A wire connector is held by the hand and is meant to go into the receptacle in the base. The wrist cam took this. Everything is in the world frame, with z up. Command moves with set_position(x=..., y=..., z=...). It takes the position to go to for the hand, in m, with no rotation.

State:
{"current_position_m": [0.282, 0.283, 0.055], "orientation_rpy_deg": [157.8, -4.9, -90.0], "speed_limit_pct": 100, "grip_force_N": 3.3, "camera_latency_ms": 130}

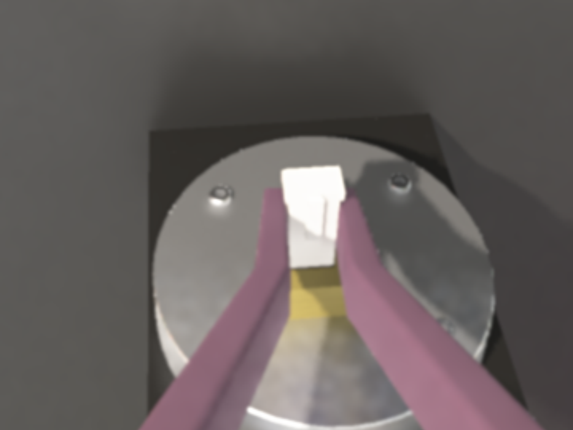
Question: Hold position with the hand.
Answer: set_position(x=0.282, y=0.283, z=0.055)
